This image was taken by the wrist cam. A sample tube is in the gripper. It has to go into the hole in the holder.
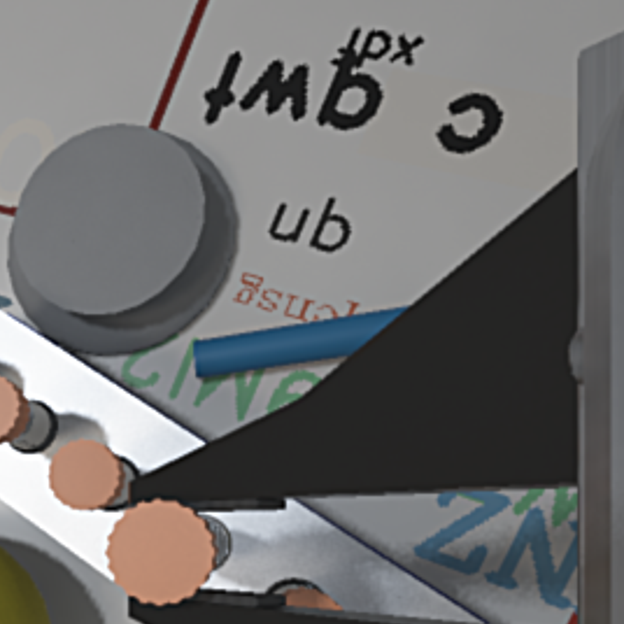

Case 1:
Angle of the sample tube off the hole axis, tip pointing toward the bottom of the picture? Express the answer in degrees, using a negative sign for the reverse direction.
1

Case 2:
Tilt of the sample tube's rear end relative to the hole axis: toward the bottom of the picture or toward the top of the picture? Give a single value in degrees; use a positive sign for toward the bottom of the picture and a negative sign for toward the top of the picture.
-1
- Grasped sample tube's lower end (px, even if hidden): (198, 544)
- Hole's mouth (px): (199, 543)
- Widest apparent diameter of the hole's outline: 58 px
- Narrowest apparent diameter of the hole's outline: 54 px
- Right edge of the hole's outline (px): (228, 544)
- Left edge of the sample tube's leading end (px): (173, 544)
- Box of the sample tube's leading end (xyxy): [173, 520, 224, 568]
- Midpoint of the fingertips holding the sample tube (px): (139, 548)
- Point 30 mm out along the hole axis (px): (192, 547)
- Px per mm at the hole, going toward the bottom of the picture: 4.0
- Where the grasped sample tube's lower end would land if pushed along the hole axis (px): (202, 542)
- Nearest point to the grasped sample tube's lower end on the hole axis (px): (195, 546)
